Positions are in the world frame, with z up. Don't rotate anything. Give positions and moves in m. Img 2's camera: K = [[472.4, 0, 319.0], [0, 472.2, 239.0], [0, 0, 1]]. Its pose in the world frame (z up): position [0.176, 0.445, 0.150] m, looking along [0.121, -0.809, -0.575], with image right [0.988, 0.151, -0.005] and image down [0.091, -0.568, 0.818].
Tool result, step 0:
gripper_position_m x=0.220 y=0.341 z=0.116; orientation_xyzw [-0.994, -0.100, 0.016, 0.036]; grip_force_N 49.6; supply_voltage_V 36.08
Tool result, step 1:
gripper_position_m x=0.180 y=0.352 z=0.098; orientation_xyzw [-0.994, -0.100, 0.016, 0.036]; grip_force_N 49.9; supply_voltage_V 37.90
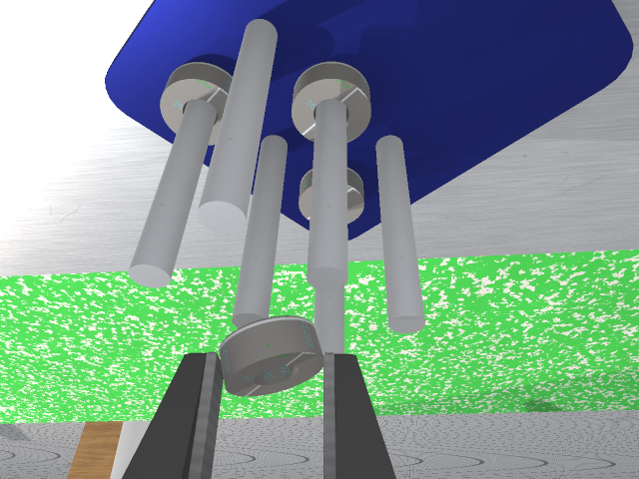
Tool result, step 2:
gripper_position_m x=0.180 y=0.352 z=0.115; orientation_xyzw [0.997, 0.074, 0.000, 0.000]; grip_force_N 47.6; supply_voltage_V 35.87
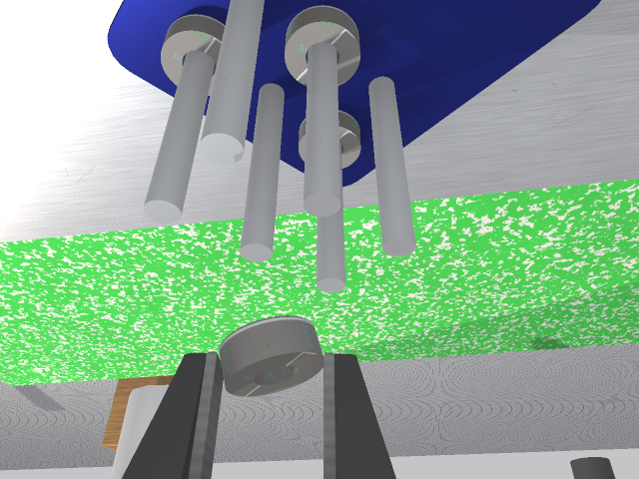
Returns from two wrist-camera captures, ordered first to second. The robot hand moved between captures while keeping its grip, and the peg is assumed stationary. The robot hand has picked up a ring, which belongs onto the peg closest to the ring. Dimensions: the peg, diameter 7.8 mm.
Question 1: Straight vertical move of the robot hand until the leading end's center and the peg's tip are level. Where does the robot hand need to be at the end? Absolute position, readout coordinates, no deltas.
x=0.180 y=0.352 z=0.093

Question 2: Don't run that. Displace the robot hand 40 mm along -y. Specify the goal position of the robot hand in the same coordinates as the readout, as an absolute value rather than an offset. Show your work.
Now at x=0.180 y=0.352 z=0.115
Move by x=0.000 y=-0.040 z=0.000
x: 0.180 + 0.000 = 0.180
y: 0.352 - 0.040 = 0.312
z: 0.115 + 0.000 = 0.115
=> x=0.180 y=0.312 z=0.115
